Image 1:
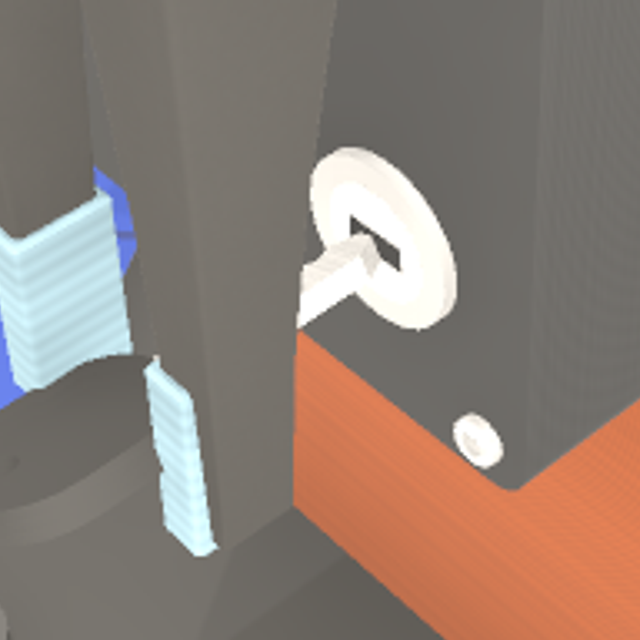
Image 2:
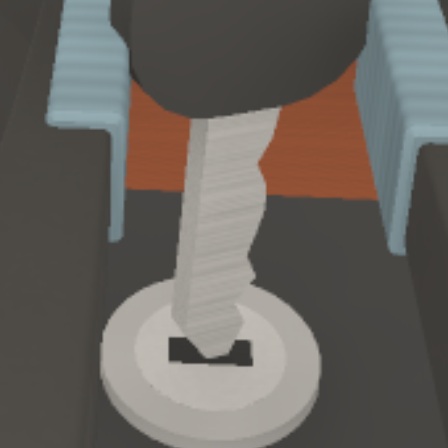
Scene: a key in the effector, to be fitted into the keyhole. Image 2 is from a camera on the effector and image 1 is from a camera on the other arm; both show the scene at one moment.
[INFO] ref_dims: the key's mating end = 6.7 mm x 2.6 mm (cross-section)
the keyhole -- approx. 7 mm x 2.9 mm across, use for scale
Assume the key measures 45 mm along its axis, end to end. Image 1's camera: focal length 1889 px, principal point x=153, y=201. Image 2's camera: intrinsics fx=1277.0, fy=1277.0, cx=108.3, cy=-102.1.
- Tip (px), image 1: x=370, y=246
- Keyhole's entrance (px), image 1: x=375, y=243
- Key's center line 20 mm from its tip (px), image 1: x=199, y=359
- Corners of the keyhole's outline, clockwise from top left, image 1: x=349, y=213, x=400, y=250, x=401, y=273, x=350, y=236
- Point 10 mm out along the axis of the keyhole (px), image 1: x=294, y=295
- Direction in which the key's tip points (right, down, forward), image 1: [0.81, -0.50, 0.32]
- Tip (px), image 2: x=210, y=346
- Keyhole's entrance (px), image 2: x=210, y=351
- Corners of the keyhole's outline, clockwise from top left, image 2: x=168, y=336, x=251, y=340, x=252, y=366, x=168, y=362
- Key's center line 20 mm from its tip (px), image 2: x=234, y=139
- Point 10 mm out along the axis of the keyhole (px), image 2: x=216, y=258
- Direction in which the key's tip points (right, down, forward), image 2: [-0.07, 0.93, 0.36]
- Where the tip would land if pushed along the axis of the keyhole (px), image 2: x=210, y=351
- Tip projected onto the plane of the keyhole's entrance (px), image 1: x=375, y=243
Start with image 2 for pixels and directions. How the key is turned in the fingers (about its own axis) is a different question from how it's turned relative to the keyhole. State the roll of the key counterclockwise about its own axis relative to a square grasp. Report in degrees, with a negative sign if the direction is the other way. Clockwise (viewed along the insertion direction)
+26
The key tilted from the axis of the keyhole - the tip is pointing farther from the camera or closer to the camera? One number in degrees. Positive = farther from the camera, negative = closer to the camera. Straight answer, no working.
-5
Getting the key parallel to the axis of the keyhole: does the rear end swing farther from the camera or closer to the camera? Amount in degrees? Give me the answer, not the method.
5° closer
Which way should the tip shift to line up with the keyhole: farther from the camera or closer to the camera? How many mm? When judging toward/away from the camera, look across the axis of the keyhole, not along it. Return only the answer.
0.0 mm
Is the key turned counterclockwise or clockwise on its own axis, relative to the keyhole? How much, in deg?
26° counterclockwise
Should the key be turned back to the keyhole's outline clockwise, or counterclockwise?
clockwise
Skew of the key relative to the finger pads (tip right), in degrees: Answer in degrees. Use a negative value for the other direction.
-3
